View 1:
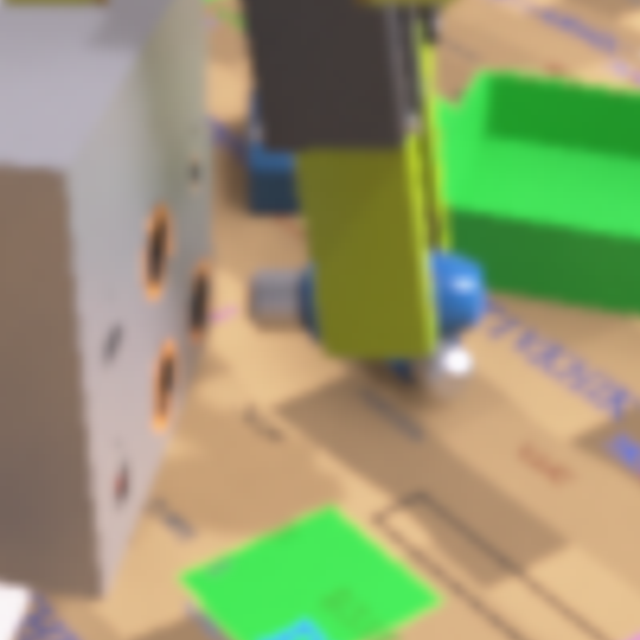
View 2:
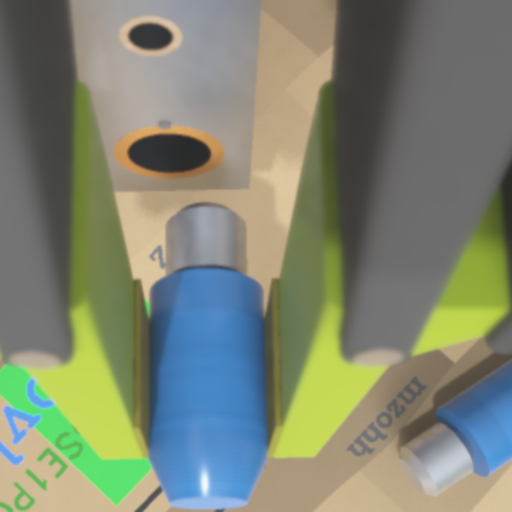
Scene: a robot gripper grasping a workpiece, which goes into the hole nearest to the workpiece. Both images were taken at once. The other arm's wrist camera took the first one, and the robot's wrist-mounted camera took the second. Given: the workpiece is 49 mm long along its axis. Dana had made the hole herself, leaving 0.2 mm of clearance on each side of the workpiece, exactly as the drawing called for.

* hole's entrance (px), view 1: (199, 301)
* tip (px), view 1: (250, 301)
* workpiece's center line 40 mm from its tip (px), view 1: (434, 297)
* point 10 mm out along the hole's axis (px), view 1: (245, 305)
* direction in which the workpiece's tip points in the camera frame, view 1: [-0.97, 0.05, 0.24]
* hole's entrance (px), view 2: (169, 154)
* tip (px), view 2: (205, 217)
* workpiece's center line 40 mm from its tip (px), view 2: (208, 446)
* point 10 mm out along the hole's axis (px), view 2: (170, 212)
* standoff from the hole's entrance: 9.8 mm
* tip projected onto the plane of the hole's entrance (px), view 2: (204, 160)
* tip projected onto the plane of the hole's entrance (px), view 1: (205, 296)
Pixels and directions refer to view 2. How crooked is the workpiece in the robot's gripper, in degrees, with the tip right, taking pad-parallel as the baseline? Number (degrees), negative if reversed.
0
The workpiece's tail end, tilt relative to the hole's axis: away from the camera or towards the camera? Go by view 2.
towards
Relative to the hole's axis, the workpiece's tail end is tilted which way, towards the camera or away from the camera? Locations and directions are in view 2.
towards
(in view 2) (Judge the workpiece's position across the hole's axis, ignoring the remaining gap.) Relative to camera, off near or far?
Far
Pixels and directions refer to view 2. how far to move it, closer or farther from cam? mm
closer, 2.3 mm
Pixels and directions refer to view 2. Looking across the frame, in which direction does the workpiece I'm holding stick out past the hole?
To the right.
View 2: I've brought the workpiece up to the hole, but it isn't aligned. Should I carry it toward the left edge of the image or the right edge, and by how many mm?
The left edge, 6.0 mm
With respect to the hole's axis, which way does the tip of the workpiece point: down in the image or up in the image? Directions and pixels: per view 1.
down
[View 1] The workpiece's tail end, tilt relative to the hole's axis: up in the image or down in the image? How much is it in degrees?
up, 6 degrees
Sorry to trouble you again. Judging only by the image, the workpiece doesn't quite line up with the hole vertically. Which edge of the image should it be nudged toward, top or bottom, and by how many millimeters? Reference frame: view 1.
Bottom, 1.1 mm
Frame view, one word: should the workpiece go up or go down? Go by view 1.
down
